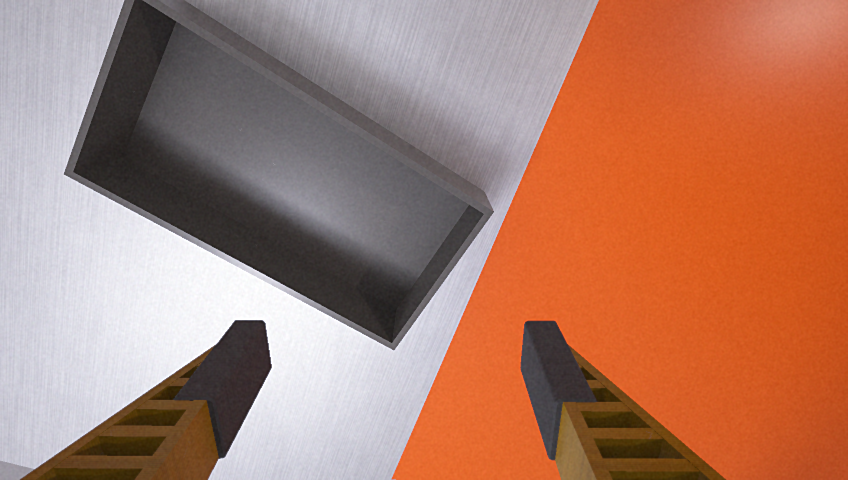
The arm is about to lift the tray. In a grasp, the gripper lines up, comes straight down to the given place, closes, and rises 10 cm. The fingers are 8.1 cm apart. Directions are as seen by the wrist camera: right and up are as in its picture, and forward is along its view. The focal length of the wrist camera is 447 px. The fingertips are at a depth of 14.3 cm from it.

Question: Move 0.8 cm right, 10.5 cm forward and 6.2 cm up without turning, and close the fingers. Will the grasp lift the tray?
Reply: Yes.

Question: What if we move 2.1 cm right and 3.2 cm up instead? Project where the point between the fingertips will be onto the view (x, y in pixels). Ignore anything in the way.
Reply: (459, 244)

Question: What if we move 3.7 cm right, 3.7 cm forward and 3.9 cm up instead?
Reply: (492, 226)
